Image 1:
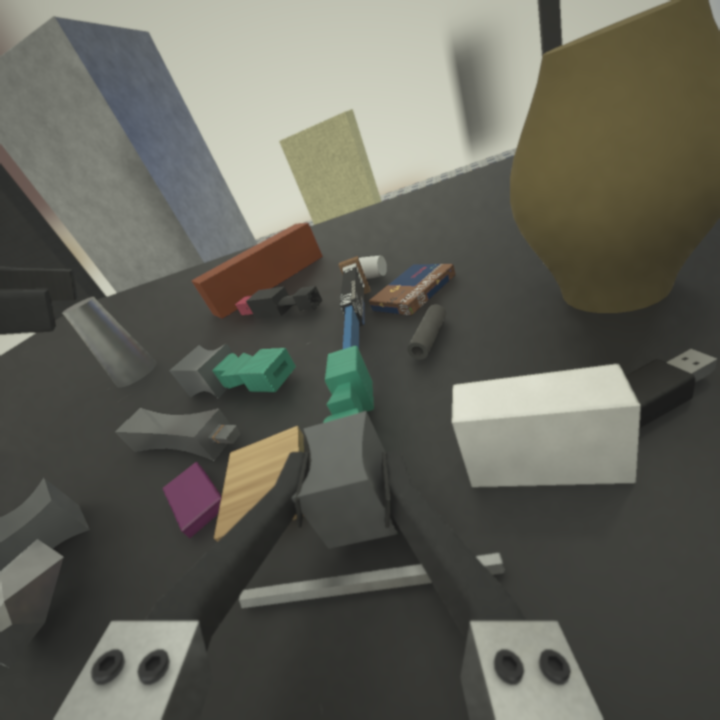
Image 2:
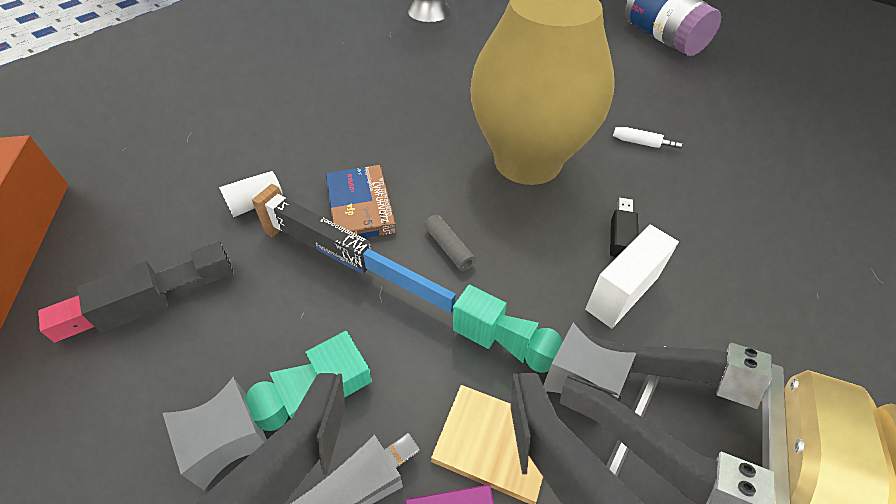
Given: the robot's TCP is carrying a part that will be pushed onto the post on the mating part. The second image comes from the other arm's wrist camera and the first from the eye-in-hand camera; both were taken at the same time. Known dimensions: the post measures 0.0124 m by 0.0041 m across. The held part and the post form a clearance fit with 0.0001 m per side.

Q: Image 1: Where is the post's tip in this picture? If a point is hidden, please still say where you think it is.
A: [350, 364]
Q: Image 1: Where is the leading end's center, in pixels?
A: [350, 368]
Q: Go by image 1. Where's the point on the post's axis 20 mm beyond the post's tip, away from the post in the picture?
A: [349, 389]
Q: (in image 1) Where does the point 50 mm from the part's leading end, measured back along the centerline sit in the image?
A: [348, 444]
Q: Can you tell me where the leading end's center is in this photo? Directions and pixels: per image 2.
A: [460, 307]
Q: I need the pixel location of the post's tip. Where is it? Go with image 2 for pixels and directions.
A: [453, 303]
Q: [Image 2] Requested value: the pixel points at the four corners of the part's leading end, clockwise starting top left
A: [469, 283], [467, 309], [452, 330], [453, 305]
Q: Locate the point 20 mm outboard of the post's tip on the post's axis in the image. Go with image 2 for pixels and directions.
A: [489, 322]
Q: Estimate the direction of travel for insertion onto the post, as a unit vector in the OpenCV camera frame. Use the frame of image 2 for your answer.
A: [-0.85, -0.41, 0.32]
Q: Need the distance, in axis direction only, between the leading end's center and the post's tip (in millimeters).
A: 4.0 mm
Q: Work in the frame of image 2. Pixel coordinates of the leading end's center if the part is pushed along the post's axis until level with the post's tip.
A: [453, 303]
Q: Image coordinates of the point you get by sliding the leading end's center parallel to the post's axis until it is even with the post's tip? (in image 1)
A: [350, 364]
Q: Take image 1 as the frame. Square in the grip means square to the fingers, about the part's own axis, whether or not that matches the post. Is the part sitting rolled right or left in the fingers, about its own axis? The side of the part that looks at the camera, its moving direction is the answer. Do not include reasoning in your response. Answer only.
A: left
